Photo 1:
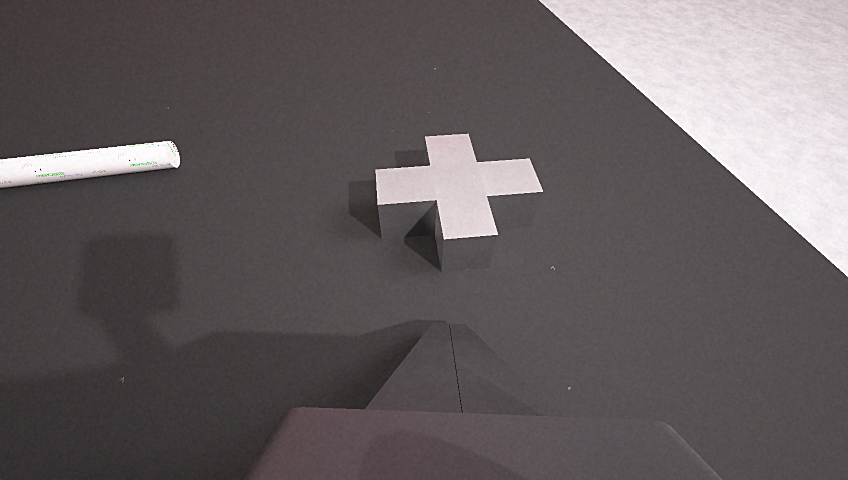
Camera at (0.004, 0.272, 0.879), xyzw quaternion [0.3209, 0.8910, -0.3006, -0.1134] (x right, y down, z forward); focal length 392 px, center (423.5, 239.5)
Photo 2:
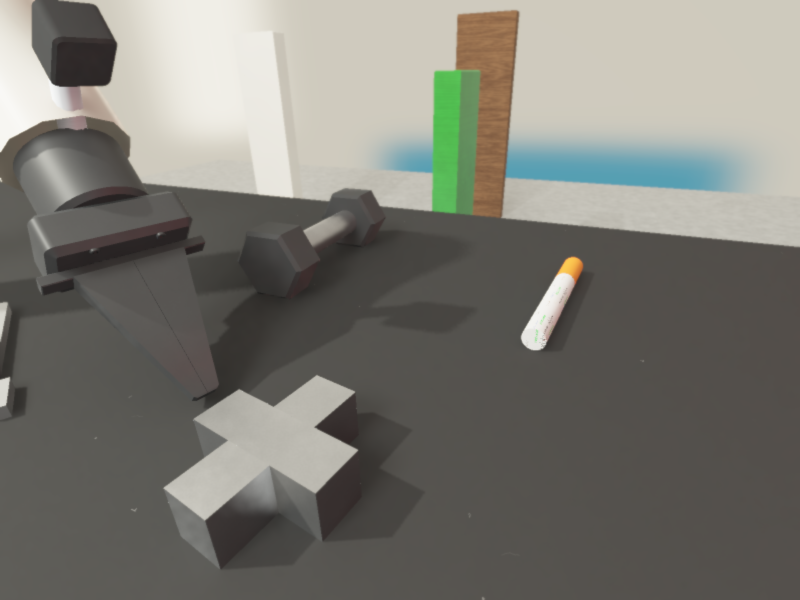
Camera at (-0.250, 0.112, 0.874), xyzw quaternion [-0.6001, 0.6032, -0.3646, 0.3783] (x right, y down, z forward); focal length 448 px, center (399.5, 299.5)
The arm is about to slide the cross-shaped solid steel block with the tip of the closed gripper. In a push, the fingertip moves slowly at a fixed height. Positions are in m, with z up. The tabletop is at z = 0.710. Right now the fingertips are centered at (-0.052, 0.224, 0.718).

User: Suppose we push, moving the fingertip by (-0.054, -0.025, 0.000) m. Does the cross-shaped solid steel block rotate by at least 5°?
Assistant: Yes

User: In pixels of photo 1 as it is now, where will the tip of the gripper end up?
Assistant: (493, 235)

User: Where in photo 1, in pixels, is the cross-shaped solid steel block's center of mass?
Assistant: (455, 198)

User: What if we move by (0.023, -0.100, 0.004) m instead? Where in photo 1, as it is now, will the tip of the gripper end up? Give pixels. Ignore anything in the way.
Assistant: (289, 216)

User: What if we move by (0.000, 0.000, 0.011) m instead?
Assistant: (450, 319)
